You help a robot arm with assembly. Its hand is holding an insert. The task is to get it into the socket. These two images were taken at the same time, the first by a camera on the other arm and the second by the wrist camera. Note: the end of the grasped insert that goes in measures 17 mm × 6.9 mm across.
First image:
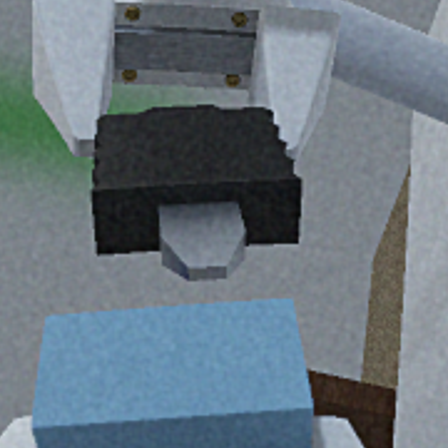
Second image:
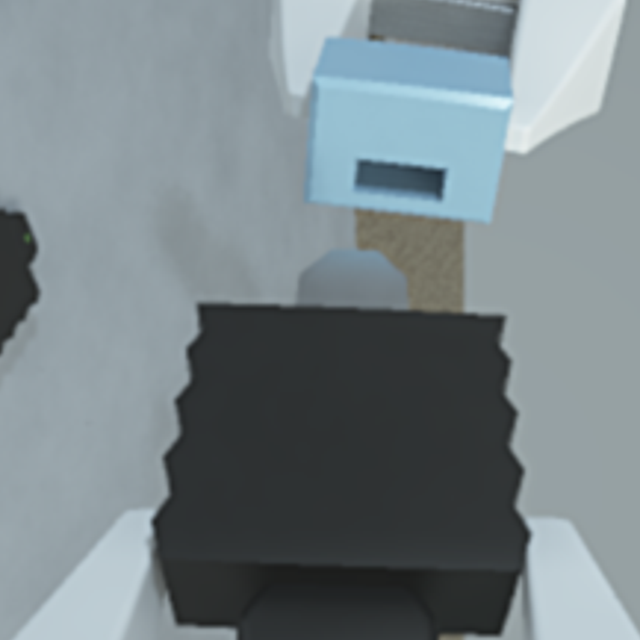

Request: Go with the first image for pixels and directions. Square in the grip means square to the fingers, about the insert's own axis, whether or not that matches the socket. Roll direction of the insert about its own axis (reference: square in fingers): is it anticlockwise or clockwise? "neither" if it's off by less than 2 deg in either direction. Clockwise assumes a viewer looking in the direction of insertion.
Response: clockwise
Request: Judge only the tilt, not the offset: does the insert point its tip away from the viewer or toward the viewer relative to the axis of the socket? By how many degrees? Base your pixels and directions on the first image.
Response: toward, 5 deg
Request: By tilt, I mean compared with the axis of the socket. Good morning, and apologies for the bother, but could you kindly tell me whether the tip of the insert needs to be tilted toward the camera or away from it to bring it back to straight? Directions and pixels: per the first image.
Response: Away
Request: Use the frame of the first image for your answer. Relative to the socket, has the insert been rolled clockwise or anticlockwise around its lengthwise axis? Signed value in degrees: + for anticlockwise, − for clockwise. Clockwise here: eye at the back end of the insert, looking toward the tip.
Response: 2
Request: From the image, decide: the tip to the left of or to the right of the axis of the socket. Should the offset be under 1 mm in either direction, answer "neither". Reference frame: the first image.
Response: right
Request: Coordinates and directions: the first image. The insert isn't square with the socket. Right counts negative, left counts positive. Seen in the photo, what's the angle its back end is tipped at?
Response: 3°
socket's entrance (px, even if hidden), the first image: (179, 388)
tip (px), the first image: (207, 273)
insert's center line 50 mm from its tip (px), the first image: (188, 163)
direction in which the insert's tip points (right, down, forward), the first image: [0.15, 0.66, -0.73]
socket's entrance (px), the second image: (399, 180)
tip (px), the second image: (354, 257)
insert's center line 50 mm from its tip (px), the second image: (343, 491)
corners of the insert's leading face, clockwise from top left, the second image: (332, 248), (377, 250), (376, 265), (332, 263)
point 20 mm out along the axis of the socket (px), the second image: (394, 233)
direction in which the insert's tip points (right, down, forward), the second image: [-0.04, -0.77, 0.64]
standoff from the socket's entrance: 30.0 mm
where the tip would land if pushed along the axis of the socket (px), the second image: (367, 174)
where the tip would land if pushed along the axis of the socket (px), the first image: (216, 384)
